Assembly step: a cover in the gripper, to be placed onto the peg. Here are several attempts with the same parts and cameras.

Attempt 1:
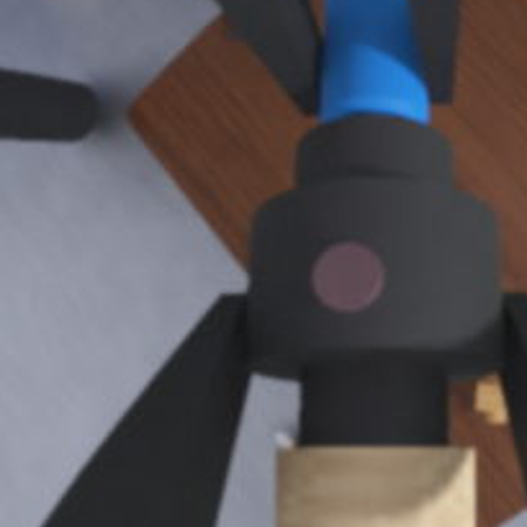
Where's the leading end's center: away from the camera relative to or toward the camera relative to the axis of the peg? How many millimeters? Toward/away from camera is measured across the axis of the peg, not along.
0.0 mm
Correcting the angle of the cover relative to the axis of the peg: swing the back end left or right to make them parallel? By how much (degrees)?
0°
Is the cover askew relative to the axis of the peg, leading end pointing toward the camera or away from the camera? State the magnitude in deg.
0°
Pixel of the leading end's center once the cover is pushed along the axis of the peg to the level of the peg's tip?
x=374, y=132
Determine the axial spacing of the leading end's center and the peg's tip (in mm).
5.0 mm

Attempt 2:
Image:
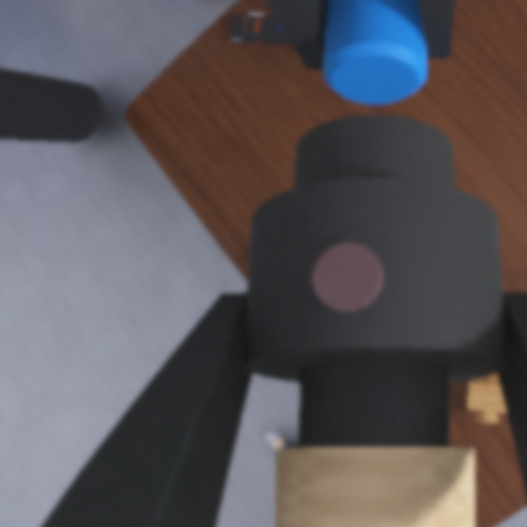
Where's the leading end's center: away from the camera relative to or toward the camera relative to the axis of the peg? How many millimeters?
0.0 mm
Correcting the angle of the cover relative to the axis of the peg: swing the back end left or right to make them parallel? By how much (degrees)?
Left, 1°
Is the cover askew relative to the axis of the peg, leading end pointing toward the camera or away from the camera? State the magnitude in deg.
Toward, 2°
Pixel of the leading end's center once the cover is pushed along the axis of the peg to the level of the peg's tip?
x=374, y=80
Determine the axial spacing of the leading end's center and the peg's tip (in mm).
19.1 mm

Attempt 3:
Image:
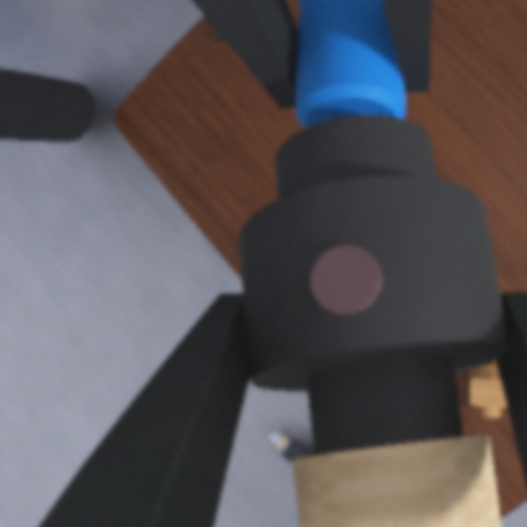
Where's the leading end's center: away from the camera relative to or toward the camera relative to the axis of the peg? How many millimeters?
Away, 2.1 mm
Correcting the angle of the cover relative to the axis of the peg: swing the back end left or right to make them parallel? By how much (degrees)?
Left, 5°
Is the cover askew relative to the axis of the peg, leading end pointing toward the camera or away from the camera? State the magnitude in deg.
0°
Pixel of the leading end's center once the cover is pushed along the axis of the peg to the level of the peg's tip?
x=352, y=126
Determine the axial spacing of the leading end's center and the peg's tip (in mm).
6.9 mm

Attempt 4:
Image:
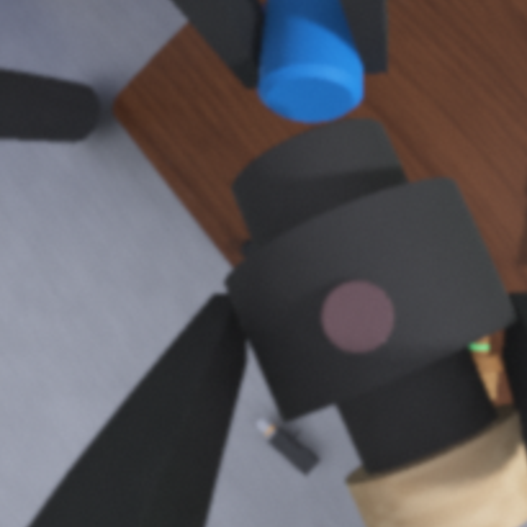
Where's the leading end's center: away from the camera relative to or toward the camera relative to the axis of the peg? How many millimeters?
Toward, 6.9 mm
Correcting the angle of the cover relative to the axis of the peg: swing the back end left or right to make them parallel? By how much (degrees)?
Left, 25°
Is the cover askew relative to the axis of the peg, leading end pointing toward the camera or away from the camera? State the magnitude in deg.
Toward, 7°
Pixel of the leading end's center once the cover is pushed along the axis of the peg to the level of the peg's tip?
x=310, y=84
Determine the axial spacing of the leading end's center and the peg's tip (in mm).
18.5 mm

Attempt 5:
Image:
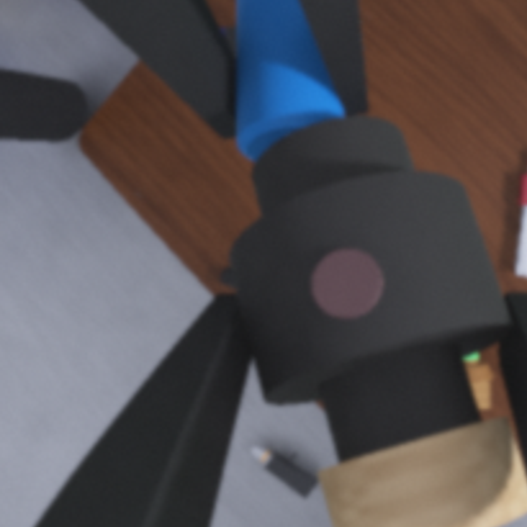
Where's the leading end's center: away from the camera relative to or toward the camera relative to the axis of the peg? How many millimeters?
Toward, 0.5 mm
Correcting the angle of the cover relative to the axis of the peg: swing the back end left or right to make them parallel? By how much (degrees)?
Left, 11°
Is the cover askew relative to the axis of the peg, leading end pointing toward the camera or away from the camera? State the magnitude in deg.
Away, 1°
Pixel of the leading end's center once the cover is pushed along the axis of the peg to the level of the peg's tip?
x=327, y=145
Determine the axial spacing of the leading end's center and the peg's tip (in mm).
3.3 mm

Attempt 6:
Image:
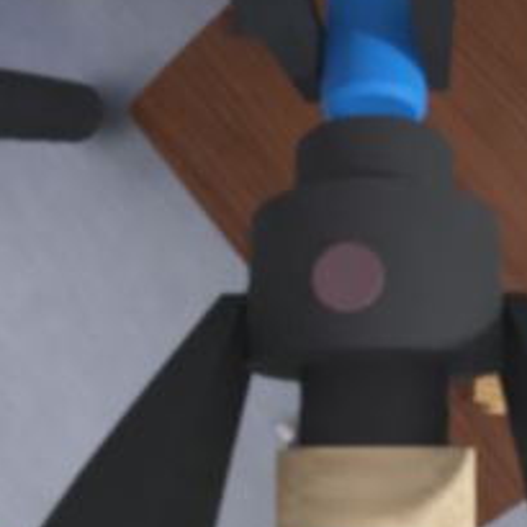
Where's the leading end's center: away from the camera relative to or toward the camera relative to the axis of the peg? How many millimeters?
Toward, 4.1 mm
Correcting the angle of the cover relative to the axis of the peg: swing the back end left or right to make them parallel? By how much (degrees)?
0°
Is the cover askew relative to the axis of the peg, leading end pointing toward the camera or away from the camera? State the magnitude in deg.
0°
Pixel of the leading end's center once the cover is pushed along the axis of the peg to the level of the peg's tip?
x=374, y=107
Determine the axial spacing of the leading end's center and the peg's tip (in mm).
11.3 mm

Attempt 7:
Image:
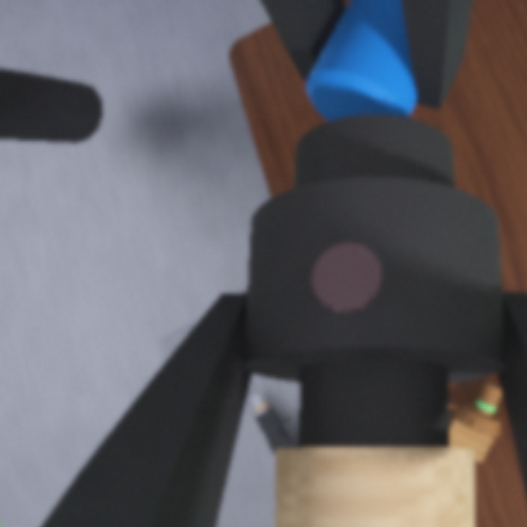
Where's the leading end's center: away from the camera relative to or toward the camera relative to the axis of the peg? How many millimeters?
Away, 0.1 mm
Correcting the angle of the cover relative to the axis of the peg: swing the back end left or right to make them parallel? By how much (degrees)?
Left, 21°
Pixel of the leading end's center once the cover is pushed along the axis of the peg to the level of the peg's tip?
x=385, y=126
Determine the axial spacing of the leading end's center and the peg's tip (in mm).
6.9 mm

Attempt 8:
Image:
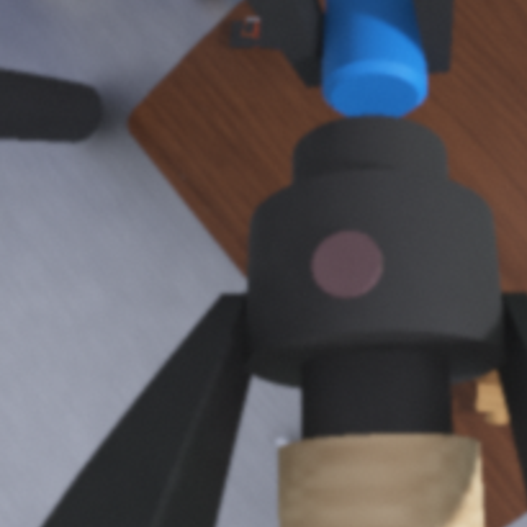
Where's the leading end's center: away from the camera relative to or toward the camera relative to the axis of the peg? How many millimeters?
Away, 2.2 mm
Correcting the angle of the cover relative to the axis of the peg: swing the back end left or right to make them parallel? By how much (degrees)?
Left, 1°
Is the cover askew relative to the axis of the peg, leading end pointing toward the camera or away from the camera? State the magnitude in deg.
Away, 3°
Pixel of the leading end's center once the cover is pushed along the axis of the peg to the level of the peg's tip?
x=368, y=103
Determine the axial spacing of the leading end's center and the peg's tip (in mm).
14.1 mm
